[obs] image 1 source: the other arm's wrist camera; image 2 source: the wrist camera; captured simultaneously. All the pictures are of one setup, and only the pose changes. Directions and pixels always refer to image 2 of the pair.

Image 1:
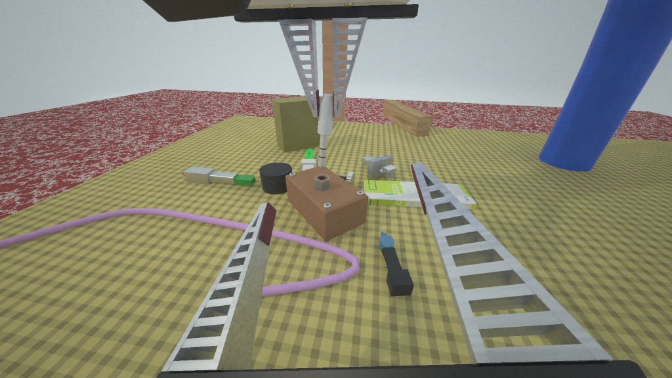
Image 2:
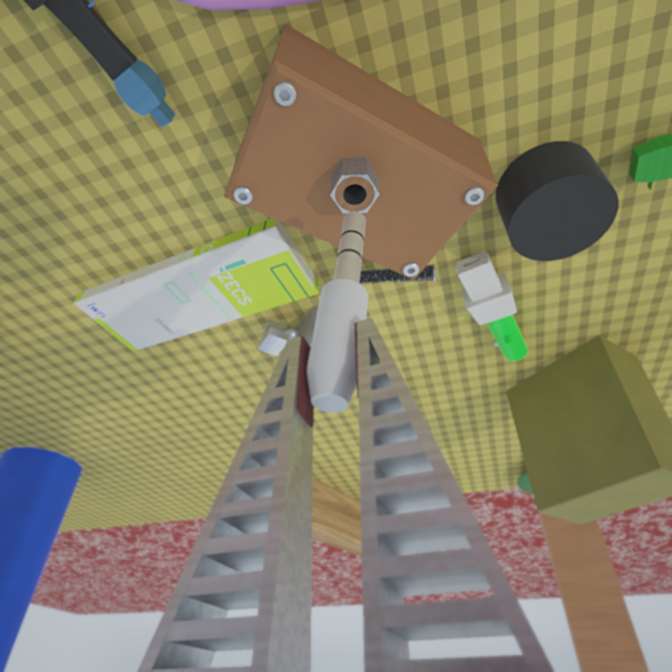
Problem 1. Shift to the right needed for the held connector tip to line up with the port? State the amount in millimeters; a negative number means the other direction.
0

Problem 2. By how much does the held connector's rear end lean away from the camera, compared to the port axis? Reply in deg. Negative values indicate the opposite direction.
2

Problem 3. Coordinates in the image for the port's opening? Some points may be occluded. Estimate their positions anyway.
(354, 194)

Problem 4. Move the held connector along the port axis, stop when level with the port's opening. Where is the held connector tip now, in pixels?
(354, 194)

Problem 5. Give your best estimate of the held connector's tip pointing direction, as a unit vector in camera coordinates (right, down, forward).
[0.11, -0.78, 0.61]

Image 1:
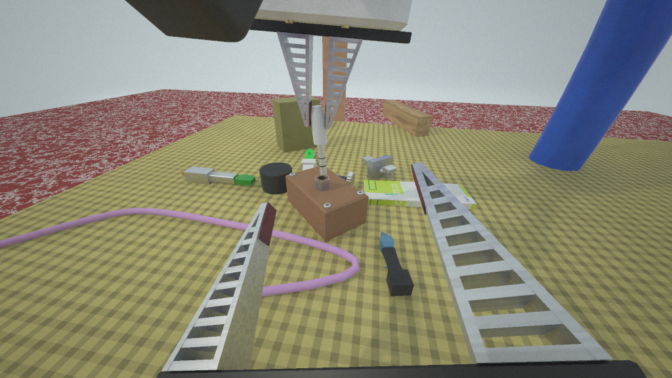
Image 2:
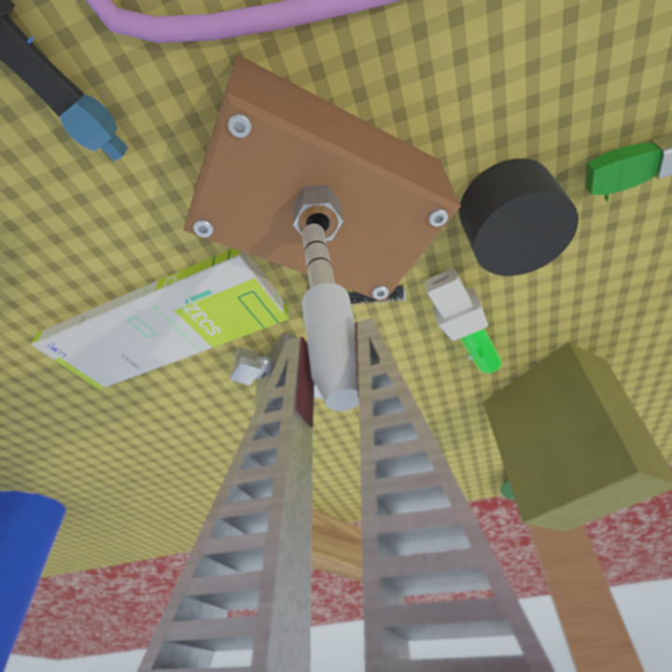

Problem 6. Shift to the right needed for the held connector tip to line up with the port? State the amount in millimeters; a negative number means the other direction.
2

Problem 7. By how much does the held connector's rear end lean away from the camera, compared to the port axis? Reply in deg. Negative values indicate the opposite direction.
-1

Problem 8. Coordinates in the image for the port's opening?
(318, 223)

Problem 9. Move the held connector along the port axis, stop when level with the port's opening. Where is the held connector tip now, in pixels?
(312, 224)

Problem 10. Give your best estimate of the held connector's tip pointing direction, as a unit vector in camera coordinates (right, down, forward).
[-0.14, -0.72, 0.68]
